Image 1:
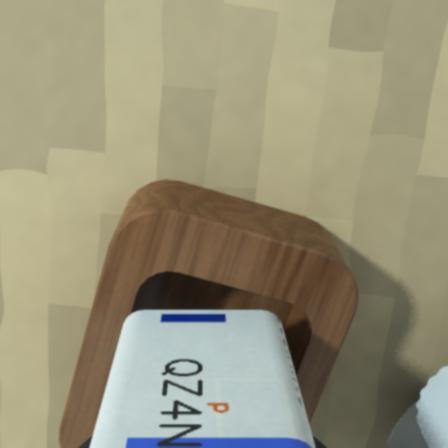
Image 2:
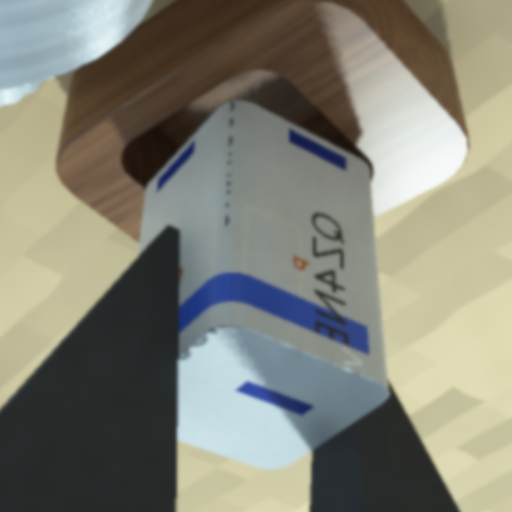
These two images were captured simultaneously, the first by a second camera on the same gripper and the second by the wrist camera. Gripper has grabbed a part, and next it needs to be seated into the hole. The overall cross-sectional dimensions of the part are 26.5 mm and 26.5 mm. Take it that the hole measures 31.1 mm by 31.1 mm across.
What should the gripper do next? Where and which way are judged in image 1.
Roll the part 17° clockwise, as seen from its back end. Then slide it straight in.
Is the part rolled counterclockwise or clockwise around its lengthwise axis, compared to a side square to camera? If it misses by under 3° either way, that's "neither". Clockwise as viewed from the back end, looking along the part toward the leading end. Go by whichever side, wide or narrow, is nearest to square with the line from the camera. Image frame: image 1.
neither
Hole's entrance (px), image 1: (208, 364)
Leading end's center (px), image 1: (202, 380)
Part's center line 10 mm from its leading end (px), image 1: (202, 419)
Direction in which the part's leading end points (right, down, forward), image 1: [0.00, -0.25, 0.97]
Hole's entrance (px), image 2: (248, 167)
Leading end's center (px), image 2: (256, 182)
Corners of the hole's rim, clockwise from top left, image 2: (104, 157), (264, 56), (389, 177), (235, 259)
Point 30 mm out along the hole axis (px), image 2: (248, 327)
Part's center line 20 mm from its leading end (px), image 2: (254, 288)
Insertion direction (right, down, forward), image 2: [-0.02, -0.71, 0.71]
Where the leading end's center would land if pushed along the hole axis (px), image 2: (256, 167)
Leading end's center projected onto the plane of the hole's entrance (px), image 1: (202, 368)
